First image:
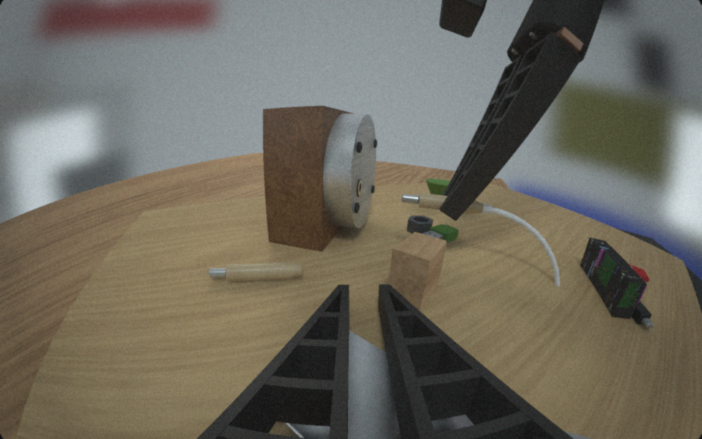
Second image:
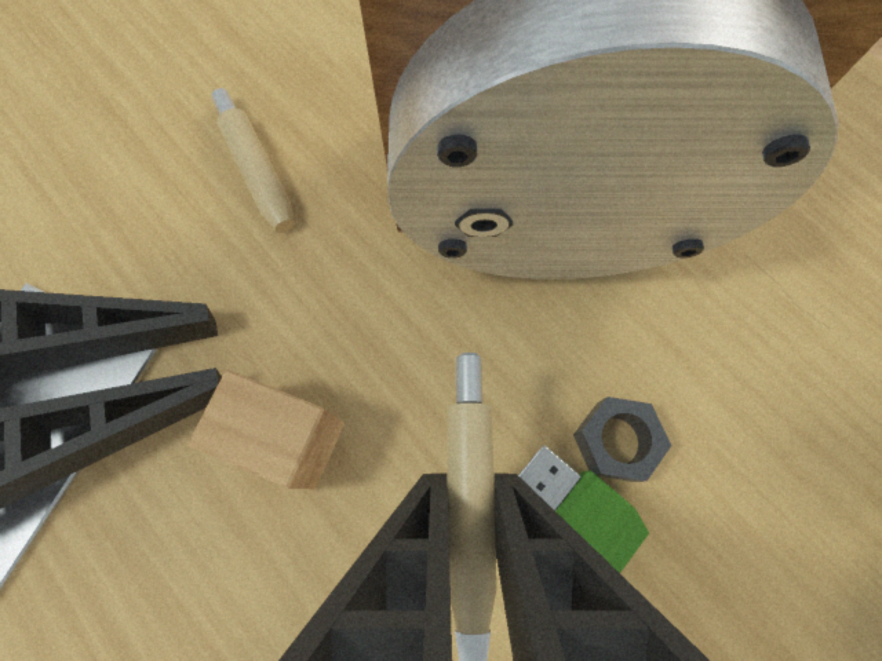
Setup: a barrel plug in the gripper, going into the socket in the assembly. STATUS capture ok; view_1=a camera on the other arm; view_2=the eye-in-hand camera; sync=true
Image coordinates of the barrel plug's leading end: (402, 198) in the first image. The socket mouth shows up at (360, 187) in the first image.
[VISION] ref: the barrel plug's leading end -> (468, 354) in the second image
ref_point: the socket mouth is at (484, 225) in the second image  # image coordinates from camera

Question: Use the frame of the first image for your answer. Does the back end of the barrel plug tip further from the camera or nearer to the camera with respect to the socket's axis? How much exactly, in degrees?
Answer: 0°
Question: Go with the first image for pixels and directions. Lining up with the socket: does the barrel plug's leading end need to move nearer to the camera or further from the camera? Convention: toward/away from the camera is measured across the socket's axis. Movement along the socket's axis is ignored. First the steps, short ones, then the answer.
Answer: The first image: tip at (402, 198), socket at (360, 187)
The second image: tip at (468, 354), socket at (484, 225)
Let g be the gap along the axis, d the offset away from the first image's camera, and s the offset downward in the first image
s ≈ 3.9 mm
In the first image it looks 27.1 mm out along the axis: 0.98 g + 0.22 d = 27.1
In the second image it looks -3.9 mm across the axis (right is positive): 0.95 d - 0.32 s = -3.9
Solving: g = 28.3 mm, d = -2.8 mm
Answer: Further
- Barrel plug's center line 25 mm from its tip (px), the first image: (441, 202)
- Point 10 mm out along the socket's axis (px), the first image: (375, 189)
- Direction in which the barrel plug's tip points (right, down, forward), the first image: [-0.96, -0.12, 0.24]
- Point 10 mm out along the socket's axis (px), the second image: (485, 267)
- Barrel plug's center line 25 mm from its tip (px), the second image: (470, 477)
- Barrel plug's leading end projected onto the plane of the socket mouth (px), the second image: (466, 231)
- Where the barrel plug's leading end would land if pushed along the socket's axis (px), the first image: (358, 193)
